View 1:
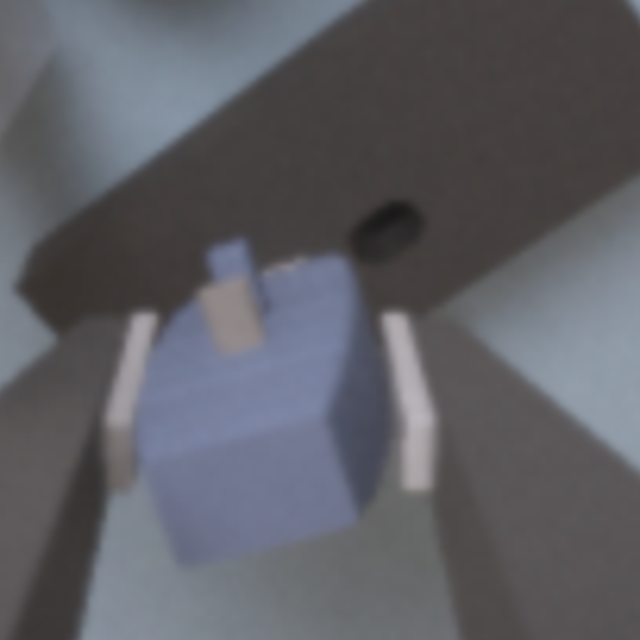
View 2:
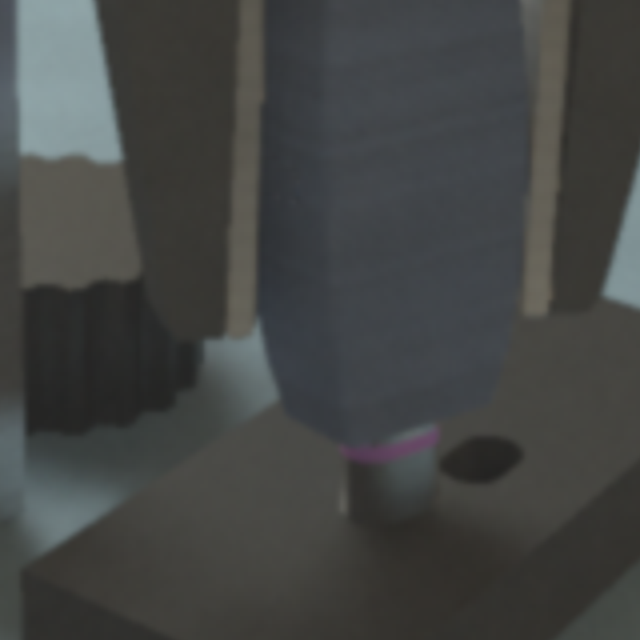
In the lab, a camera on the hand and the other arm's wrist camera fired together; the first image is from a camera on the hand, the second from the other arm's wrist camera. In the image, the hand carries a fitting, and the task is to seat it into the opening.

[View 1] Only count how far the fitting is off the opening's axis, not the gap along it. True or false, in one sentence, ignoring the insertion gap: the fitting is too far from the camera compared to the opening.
True, it is too far from the camera.

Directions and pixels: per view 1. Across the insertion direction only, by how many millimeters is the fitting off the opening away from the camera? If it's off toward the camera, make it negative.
+6 mm

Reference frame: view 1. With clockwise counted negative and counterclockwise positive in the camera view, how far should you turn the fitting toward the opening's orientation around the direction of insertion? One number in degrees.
+19.6°

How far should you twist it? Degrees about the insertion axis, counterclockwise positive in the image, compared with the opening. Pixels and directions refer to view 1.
+19.6

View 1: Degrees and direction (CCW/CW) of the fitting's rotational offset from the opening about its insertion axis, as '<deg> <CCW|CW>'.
19.6 CW

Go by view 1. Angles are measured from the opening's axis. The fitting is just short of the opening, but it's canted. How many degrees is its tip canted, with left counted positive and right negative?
-1.9°

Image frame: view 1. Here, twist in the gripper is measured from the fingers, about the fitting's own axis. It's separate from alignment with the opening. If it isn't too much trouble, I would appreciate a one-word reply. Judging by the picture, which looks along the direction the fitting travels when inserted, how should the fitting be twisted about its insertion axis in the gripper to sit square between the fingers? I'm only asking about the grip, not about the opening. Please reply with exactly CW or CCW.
CW

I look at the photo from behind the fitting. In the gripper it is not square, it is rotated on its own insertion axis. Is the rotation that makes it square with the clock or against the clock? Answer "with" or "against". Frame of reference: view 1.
with

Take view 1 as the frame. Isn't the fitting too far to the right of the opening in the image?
No

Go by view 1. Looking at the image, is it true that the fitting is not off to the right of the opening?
Yes

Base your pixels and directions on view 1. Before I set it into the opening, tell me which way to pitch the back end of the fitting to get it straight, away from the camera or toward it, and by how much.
Away from the camera by 7.6°

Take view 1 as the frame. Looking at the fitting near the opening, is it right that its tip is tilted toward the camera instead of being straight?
No

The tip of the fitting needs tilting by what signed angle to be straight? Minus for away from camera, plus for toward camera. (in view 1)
+7.6°
